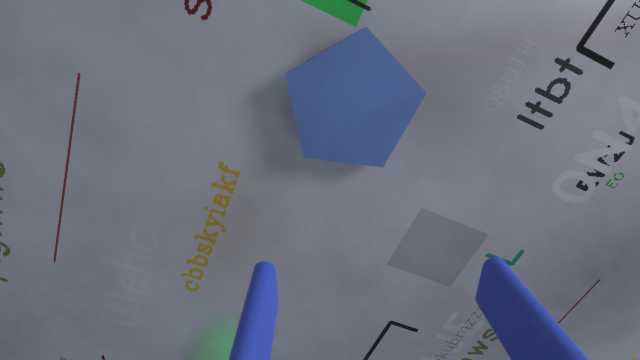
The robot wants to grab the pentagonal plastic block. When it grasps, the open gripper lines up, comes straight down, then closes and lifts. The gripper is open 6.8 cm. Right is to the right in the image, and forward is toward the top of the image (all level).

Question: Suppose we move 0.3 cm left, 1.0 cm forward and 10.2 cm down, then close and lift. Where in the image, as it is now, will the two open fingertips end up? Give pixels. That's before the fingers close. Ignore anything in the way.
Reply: [289, 157] and [398, 155]

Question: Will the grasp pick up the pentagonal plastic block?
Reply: Yes.

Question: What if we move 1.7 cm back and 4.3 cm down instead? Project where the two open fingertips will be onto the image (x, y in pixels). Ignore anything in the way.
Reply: [289, 249] and [429, 246]

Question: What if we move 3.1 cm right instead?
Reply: [368, 281] and [566, 278]

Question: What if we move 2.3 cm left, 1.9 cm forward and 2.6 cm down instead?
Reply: [223, 199] and [396, 196]

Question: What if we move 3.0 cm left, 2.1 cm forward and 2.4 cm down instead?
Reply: [204, 196] and [381, 192]

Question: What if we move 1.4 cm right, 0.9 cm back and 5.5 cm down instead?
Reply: [318, 222] and [452, 220]

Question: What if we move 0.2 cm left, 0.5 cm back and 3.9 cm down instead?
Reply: [283, 232] and [430, 229]
